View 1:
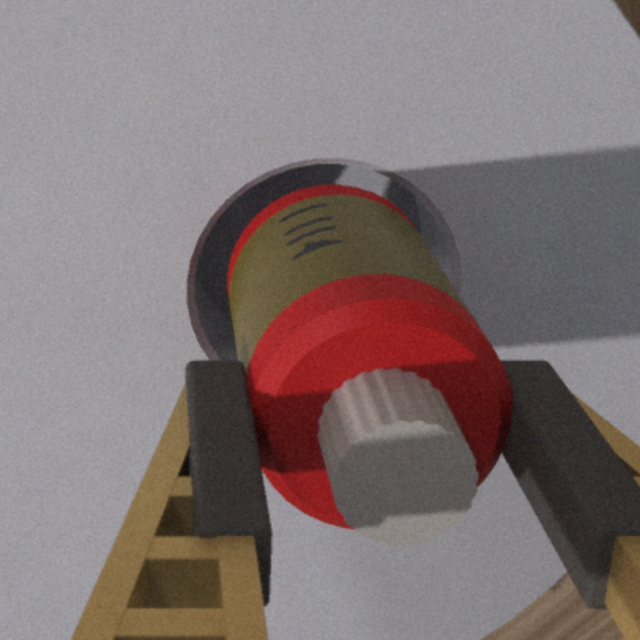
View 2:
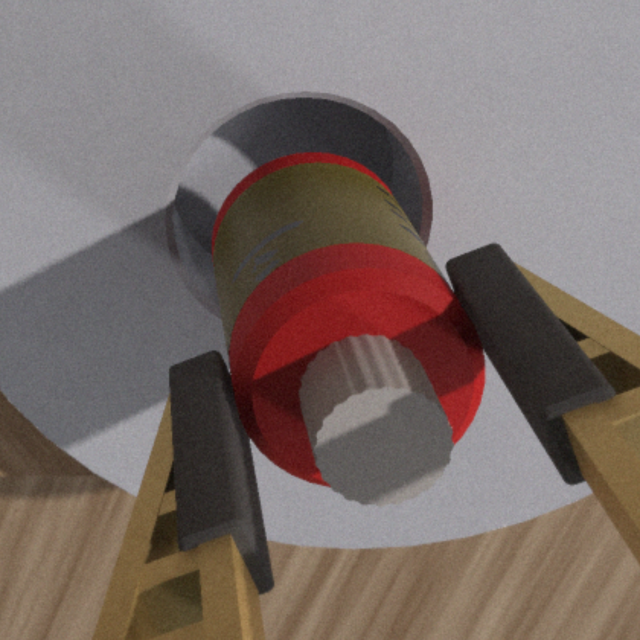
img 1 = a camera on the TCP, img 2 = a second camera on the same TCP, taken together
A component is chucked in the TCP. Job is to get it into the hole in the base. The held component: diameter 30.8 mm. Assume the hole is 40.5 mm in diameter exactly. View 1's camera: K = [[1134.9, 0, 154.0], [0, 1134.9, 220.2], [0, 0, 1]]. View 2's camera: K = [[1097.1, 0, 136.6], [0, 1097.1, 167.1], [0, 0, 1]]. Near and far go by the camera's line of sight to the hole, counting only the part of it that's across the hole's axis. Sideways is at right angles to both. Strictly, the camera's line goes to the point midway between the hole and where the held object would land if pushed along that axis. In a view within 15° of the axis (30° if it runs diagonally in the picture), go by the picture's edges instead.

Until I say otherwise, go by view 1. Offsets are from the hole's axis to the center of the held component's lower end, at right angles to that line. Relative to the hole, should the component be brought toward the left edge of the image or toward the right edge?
It should be brought toward the left edge.
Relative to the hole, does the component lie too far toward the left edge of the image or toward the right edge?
It lies too far toward the right edge.
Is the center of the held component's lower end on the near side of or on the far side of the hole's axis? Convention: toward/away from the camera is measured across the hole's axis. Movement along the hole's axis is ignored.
near side
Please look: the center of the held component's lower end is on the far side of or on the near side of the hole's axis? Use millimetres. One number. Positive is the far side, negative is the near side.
-2.7
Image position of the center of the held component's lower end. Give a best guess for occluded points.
(325, 275)
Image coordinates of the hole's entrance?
(323, 290)
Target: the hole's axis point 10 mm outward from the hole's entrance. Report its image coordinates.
(333, 316)
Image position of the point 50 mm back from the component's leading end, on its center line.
(388, 440)
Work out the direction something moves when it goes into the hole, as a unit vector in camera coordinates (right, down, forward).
[0.00, -0.33, 0.94]
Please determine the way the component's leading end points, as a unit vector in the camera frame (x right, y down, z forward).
[0.00, -0.33, 0.94]
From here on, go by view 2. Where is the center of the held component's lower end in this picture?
(305, 238)
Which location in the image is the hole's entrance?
(298, 220)
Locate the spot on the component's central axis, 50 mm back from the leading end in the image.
(367, 403)
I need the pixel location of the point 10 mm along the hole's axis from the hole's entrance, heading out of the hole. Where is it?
(307, 245)
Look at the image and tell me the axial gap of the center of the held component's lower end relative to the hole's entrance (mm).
1.1 mm
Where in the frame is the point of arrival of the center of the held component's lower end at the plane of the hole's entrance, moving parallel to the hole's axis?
(305, 236)
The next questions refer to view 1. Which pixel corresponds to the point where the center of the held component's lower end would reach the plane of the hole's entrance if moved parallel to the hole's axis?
(324, 272)
